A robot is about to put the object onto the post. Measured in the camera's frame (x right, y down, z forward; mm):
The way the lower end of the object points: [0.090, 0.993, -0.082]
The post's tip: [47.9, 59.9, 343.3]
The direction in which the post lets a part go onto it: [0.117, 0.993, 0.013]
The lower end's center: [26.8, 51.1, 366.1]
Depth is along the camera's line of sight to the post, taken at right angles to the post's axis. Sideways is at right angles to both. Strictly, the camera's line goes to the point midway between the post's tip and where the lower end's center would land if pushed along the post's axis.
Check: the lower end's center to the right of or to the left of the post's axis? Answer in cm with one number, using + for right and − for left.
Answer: -2.18

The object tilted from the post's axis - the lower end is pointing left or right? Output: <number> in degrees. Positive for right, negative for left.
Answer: -1

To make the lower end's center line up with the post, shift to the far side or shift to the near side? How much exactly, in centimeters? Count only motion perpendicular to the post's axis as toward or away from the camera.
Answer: Near side, 2.11 cm

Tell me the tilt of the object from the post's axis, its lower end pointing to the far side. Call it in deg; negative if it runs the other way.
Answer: -6
